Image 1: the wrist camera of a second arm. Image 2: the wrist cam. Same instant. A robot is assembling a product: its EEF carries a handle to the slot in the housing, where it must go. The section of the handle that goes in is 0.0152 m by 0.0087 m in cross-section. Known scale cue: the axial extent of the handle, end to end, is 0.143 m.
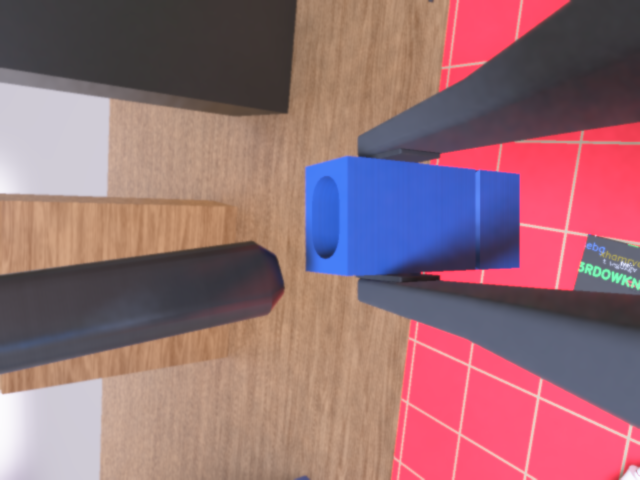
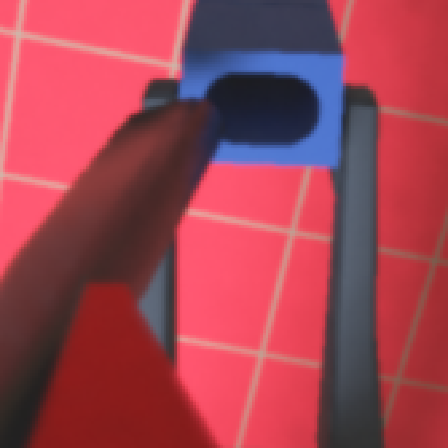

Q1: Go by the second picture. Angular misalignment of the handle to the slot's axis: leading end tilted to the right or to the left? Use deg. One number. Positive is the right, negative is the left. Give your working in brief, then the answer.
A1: Leading end at [176, 125]
50 mm back along its center line: [81, 270]
If it were straight, that would be at [143, 270]
The difference has a component of 62.1 px to the left
At about 10.08 px/mm, that's 62.1 / 10.08 = 6.2 mm
Its rear end leans asin(6.2 / 50) = 7° that way, so its leading end points to the right
Answer: +7
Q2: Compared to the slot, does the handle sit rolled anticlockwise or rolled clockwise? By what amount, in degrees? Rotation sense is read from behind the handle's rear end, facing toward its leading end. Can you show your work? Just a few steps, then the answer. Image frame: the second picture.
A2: Across its leading end, its midline runs from [170, 108] to [182, 143]
Matched to the slot, that would run from [176, 107] to [175, 143]
So it's rolled about 20° anticlockwise
Answer: Anticlockwise, 20 degrees
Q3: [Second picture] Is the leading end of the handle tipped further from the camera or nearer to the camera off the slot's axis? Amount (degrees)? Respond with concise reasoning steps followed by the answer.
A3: Leading end at [176, 125]
50 mm back along its center line: [81, 270]
If it were straight, that would be at [143, 270]
The difference has a component of 8.0 px further from the camera
At about 9.21 px/mm, that's 8.0 / 9.21 = 0.9 mm
Its rear end leans asin(0.9 / 50) = 1° that way, so its leading end points nearer to the camera
Answer: Nearer, 1 degree
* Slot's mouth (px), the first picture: [325, 217]
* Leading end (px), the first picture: [276, 274]
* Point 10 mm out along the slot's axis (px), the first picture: [282, 216]
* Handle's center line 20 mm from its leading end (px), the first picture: [177, 292]
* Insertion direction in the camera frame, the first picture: [0.86, 0.00, 0.51]
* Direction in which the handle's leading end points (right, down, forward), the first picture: [0.85, -0.12, 0.51]
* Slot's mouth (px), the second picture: [260, 109]
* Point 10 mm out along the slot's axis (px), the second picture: [260, 129]
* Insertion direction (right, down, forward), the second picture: [0.00, -0.33, 0.95]
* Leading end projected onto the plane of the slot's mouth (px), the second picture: [181, 103]
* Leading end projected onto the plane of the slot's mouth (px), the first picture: [323, 272]
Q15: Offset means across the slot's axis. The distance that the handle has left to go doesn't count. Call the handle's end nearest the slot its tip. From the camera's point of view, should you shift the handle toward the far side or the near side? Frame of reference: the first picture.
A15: The near side
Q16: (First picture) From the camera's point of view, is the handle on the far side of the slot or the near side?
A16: The far side
